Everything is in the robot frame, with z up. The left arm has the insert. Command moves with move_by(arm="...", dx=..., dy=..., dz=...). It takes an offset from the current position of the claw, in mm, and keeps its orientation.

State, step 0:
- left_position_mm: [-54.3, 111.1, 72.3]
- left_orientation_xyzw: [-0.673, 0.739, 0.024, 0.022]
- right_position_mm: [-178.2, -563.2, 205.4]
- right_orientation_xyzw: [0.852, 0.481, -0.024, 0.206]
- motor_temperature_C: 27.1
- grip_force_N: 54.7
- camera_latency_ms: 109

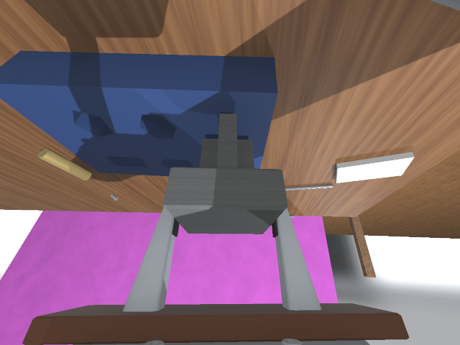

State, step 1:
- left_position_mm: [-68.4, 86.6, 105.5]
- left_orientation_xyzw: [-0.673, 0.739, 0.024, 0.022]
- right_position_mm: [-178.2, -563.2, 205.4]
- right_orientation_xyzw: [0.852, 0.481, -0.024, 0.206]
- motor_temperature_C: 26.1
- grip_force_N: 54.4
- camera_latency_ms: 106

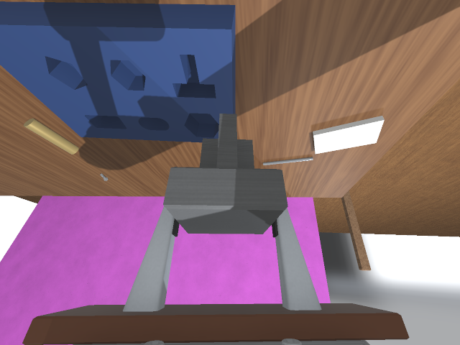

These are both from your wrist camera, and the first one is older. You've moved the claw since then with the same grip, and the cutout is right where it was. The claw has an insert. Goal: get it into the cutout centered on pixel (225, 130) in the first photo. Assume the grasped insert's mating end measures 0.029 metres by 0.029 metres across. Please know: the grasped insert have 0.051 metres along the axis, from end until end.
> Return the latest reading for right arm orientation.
[0.852, 0.481, -0.024, 0.206]
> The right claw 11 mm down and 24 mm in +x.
move_by(arm="right", dx=24.0, dy=0.0, dz=-11.0)
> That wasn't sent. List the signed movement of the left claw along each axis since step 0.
[-14.1, -24.5, 33.2]
